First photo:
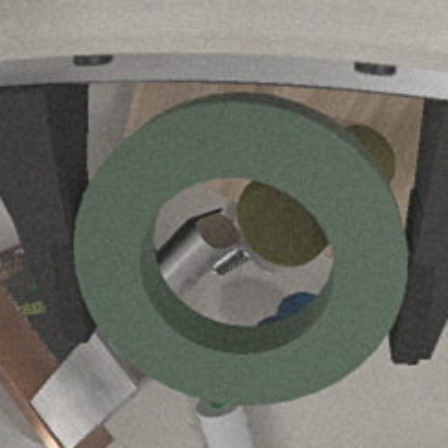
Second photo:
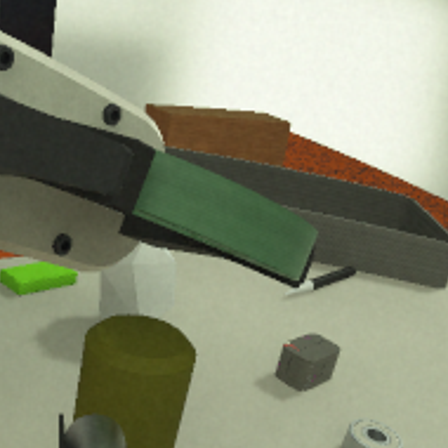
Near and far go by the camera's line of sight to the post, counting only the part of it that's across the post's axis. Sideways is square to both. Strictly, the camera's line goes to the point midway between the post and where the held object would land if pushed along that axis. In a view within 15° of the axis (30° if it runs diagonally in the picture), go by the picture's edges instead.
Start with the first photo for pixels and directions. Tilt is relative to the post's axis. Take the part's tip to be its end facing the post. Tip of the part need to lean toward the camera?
Yes

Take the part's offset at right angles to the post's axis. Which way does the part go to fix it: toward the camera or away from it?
Away from the camera, 5.4 mm.

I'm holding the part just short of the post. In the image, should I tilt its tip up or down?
Down

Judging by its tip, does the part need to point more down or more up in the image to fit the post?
down
